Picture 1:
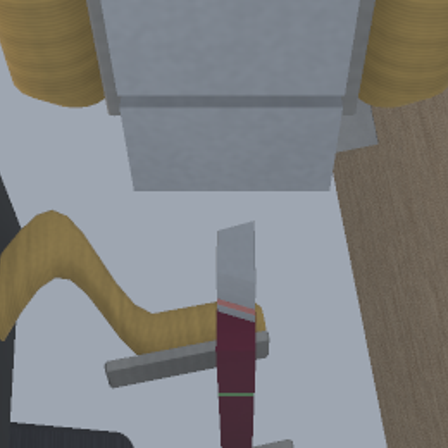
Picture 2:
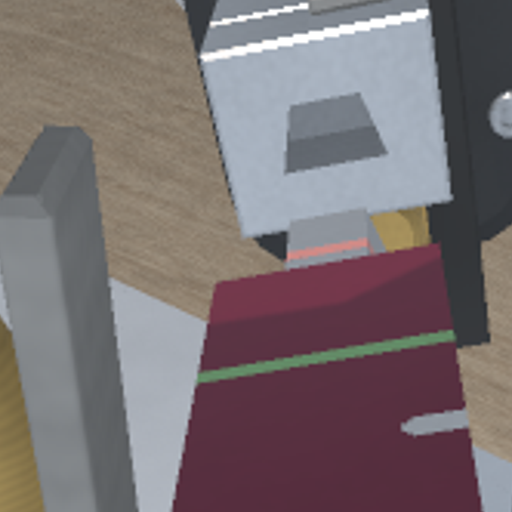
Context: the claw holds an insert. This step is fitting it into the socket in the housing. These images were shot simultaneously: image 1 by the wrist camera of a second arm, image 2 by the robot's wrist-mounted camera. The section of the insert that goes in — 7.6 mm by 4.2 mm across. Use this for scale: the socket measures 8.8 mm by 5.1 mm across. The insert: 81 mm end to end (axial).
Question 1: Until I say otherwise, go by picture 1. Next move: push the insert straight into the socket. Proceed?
Yes. It's lined up and straight, so push it straight in.
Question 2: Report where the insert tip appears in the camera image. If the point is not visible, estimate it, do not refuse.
x=235, y=250
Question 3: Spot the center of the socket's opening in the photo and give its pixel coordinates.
x=232, y=102
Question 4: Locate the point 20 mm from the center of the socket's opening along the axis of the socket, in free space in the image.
x=233, y=230
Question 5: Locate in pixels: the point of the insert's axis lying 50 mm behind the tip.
x=236, y=416
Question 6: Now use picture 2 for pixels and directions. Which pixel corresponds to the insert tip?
x=333, y=244
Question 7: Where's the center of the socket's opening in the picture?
x=330, y=132
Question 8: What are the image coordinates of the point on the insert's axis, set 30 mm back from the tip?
x=330, y=481
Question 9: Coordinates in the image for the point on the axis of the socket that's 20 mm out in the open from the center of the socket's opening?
x=328, y=221
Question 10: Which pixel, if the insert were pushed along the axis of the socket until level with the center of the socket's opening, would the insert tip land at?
x=334, y=135
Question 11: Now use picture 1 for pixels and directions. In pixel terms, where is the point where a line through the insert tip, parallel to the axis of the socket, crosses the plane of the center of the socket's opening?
x=235, y=104
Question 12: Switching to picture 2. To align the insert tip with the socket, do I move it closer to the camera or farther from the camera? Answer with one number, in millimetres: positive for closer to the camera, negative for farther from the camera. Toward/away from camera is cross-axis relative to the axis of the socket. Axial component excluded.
0
